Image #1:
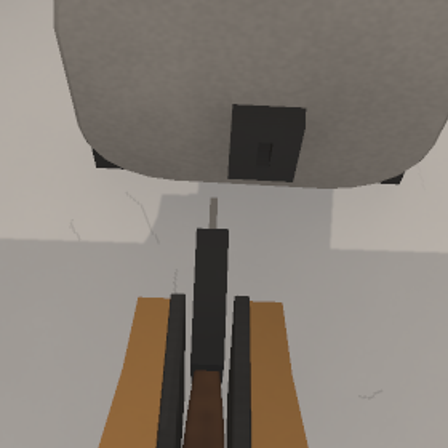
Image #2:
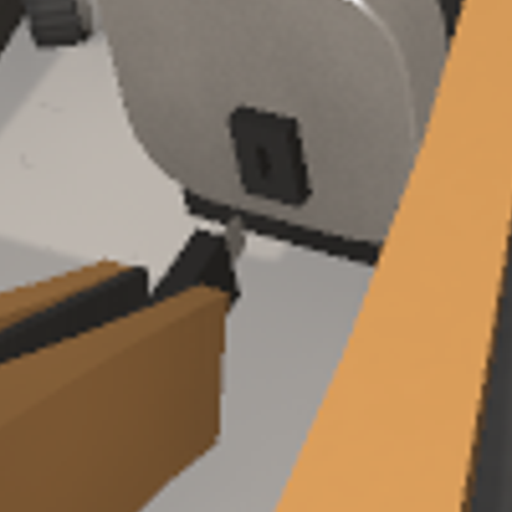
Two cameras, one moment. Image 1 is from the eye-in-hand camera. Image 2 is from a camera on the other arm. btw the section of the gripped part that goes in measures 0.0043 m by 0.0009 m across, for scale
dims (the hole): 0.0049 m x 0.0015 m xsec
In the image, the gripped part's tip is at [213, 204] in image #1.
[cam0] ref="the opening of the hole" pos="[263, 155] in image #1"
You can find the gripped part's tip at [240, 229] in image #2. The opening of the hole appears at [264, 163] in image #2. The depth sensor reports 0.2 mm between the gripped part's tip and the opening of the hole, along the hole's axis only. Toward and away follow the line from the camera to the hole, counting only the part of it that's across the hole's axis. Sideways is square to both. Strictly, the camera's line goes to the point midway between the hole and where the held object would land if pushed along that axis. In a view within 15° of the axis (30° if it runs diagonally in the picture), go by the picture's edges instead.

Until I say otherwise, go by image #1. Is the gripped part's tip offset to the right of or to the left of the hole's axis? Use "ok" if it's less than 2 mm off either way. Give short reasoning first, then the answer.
Tip at [213, 204], hole at [263, 155]
Gap along the axis ≈ 0.2 mm
Pushed straight in, it lands at [213, 202]
Its miss has a component of 46.6 px to the left
Scale that way ≈ 8.94 px/mm
Offset = 46.6 / 8.94 = 5.2 mm
=> left
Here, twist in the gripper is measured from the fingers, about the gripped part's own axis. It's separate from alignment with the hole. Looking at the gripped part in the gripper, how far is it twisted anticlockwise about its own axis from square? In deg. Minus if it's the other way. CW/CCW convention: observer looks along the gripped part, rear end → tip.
0
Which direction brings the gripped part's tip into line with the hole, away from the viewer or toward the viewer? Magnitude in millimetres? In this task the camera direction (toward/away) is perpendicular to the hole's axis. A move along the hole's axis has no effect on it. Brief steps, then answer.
Image #1: tip at [213, 204], hole at [263, 155]
Image #2: tip at [240, 229], hole at [264, 163]
Let g be the gap along the axis, d the offset away from image #1's camera, and s the offset to the right in image #1
s ≈ -5.2 mm
In image #1 it looks 5.8 mm out along the axis: 0.86 g + 0.51 d + 0.02 s = 5.8
In image #2 it looks 2.5 mm across the axis (right is positive): 0.6 d + 0.8 s = 2.5
Solving: g = 0.3 mm, d = 11.1 mm
=> 11.1 mm toward
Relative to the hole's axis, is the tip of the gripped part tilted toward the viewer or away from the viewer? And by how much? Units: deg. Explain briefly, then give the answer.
If it were straight, the gripped part would be seen about 63° from end-on
It's seen about 65° from end-on
Its rear end leans 65 - 63 = 2° away from the viewer, so its tip points toward the viewer
=> 2° toward
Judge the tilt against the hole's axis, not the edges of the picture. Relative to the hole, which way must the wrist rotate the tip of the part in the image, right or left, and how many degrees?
Right, 2 degrees
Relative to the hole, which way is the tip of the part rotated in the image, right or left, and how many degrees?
Left, 2 degrees
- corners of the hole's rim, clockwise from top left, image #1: [258, 142], [273, 143], [269, 167], [255, 166]
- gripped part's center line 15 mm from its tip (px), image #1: [208, 324]
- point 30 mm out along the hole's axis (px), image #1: [247, 434]
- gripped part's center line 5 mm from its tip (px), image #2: [219, 260]
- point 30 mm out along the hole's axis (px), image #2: [115, 355]
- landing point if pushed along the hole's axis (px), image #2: [241, 228]
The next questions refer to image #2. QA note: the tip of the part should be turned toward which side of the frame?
Right
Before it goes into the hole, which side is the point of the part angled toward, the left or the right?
It's angled toward the left.
